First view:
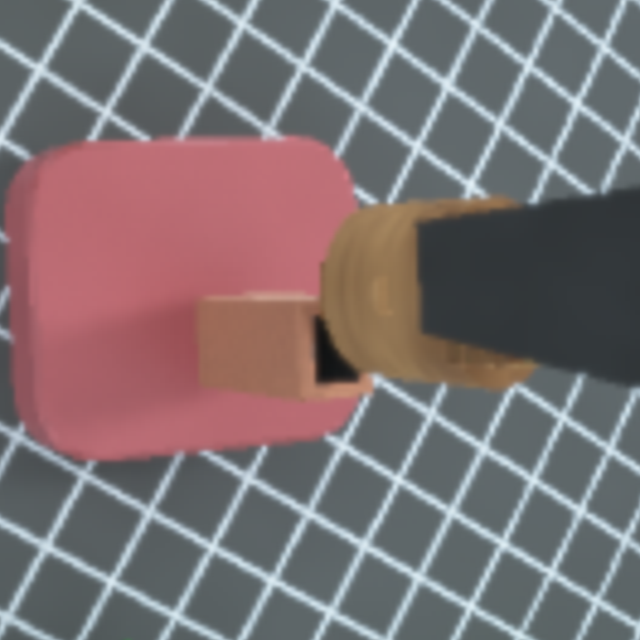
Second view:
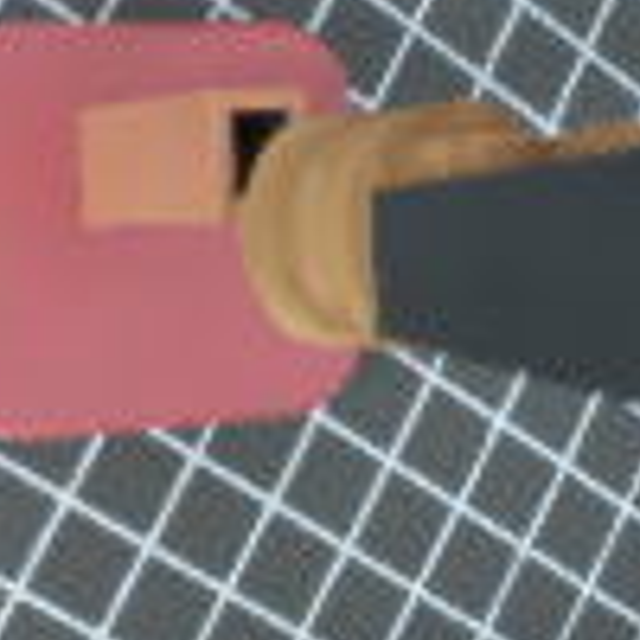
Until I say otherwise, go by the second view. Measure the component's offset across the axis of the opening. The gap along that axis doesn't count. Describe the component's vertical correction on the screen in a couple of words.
Move it up
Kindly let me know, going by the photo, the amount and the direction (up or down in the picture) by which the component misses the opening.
Down, 6.7 mm
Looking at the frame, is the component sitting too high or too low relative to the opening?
Too low
